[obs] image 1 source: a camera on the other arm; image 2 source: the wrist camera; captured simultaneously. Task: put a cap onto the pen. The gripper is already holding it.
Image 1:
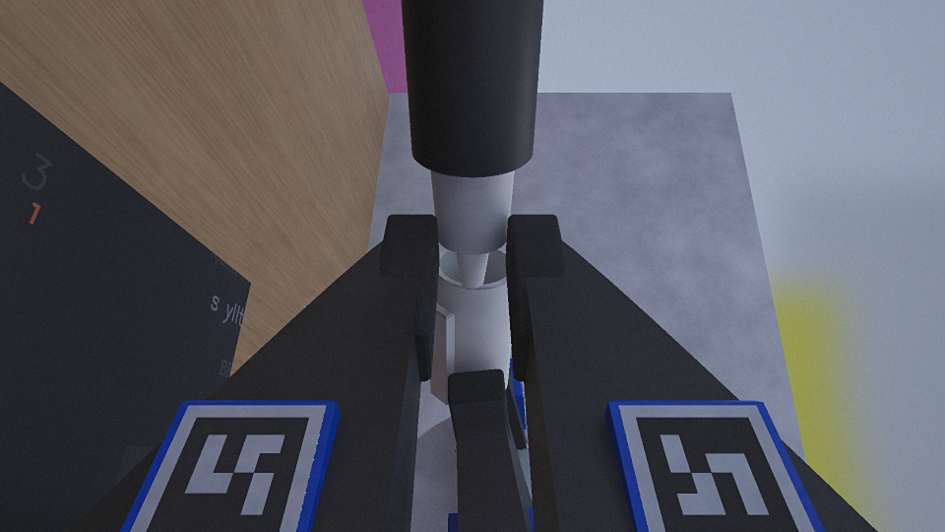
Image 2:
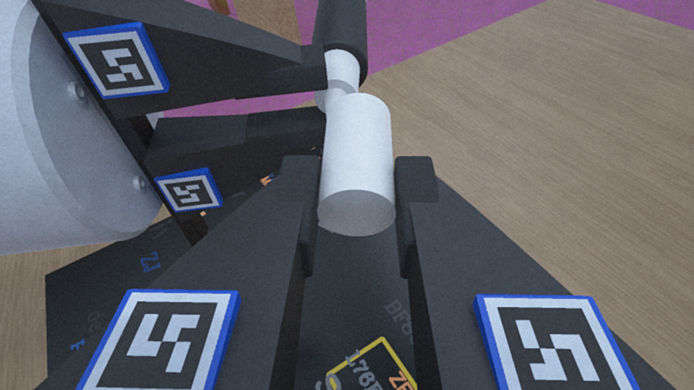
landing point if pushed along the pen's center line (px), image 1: (475, 261)
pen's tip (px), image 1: (472, 281)
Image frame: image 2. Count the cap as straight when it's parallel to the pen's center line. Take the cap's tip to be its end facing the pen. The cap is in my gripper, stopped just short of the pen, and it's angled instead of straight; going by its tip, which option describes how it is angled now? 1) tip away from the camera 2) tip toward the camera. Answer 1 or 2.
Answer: 2
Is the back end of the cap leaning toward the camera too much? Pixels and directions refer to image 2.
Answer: No
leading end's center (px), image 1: (475, 263)
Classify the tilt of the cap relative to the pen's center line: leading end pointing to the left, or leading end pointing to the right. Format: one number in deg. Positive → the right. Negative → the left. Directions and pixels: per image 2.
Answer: +1
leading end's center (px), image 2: (358, 118)
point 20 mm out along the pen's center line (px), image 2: (331, 168)
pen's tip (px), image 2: (334, 120)
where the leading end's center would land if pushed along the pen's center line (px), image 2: (358, 117)
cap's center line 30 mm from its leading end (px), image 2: (356, 199)
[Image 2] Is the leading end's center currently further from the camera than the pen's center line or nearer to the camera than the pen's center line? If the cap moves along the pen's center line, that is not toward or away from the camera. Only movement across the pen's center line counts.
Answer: nearer
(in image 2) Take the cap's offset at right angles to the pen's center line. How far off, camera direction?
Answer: 1 mm too close to the camera.
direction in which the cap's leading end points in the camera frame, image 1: [0.03, -0.83, -0.55]
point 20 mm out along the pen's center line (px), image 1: (472, 353)
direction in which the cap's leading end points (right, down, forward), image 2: [0.04, -0.77, 0.63]
